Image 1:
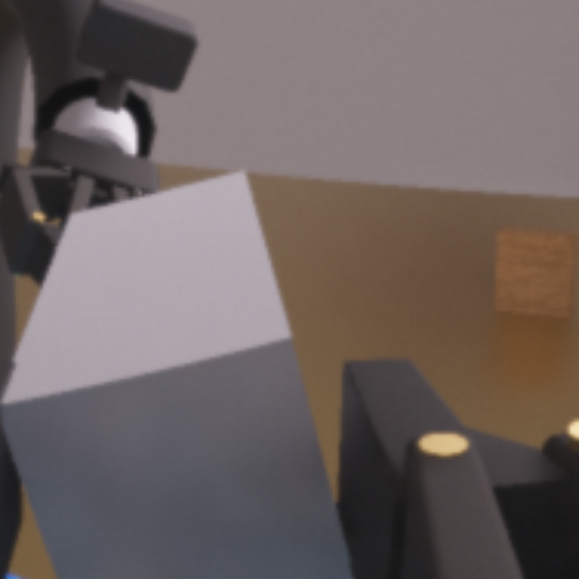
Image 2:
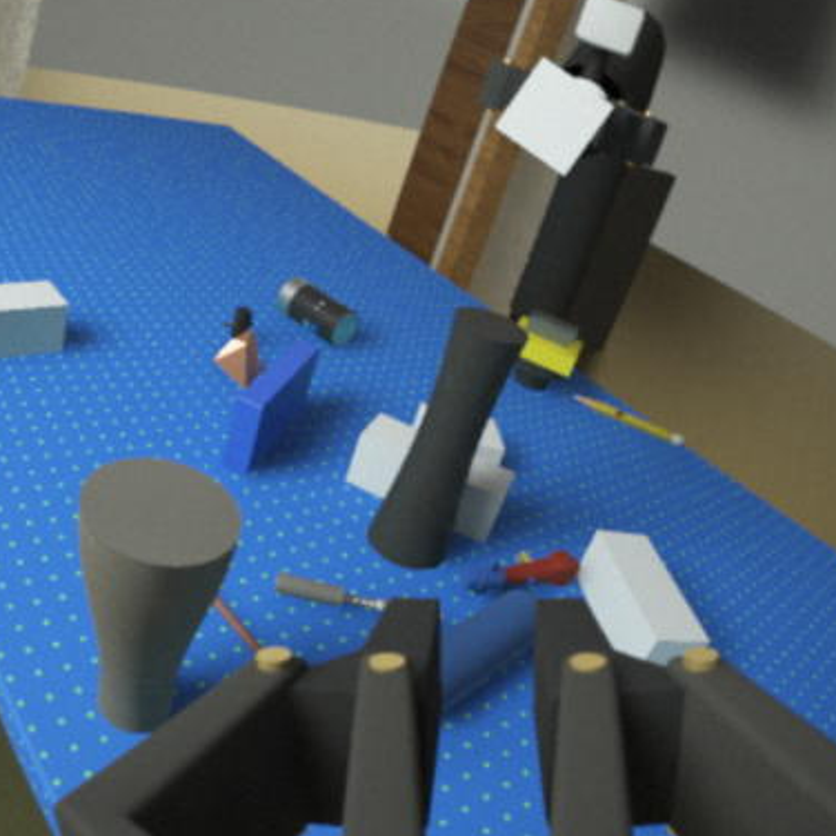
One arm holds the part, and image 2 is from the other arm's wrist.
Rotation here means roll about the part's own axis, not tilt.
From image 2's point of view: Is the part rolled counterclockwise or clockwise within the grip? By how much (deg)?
clockwise, 15°

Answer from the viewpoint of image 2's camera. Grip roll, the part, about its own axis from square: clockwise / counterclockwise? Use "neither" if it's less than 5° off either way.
clockwise

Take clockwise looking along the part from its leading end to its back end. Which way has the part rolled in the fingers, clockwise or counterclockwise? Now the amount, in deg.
clockwise, 15°

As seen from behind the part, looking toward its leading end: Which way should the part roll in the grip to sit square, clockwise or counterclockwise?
clockwise
